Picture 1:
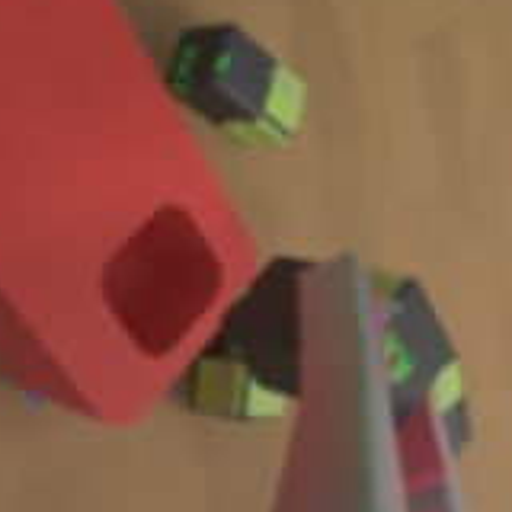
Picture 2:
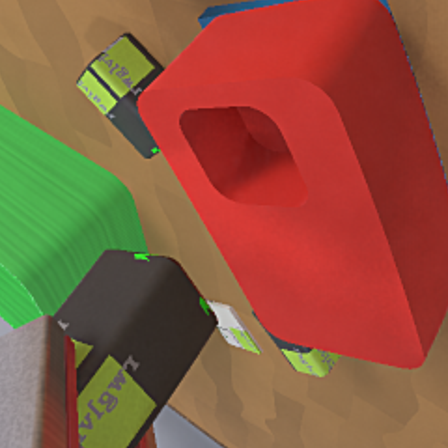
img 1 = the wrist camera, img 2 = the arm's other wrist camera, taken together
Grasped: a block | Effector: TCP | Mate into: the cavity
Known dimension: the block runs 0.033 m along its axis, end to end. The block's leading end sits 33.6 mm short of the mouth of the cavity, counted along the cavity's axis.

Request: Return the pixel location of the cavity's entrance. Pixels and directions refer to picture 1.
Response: x=165, y=280
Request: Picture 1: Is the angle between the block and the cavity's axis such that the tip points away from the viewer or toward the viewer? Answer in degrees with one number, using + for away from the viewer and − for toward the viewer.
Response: 4
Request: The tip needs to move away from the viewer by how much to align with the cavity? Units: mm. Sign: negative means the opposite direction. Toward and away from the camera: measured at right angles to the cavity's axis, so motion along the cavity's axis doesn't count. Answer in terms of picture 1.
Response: 2.6
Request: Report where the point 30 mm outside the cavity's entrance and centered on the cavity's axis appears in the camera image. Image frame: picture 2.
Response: x=158, y=264
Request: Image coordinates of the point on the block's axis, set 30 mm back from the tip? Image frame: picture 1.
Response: x=394, y=351
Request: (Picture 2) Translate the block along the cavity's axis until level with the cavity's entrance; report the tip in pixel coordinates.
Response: x=258, y=159
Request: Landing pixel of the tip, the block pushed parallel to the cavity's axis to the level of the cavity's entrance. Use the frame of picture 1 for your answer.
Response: x=151, y=294
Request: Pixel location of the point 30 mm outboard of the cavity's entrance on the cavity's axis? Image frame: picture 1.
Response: x=268, y=302
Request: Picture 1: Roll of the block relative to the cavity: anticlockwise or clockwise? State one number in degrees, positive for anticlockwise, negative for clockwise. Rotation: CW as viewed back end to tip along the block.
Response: 0
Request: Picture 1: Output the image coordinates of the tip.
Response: x=268, y=321
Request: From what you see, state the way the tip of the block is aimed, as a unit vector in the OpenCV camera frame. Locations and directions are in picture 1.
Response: [-0.71, -0.04, 0.70]
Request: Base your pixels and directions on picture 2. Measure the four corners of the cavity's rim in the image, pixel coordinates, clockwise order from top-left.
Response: x=169, y=110, x=268, y=104, x=316, y=209, x=221, y=201
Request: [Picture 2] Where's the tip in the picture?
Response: x=163, y=283
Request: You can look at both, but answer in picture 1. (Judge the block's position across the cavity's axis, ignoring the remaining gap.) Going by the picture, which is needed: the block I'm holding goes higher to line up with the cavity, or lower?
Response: higher
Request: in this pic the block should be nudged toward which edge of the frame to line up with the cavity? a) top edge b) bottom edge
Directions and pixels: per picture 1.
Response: a
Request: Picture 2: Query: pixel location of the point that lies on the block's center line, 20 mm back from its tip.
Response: x=98, y=374
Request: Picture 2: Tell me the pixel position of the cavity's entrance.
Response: x=242, y=158
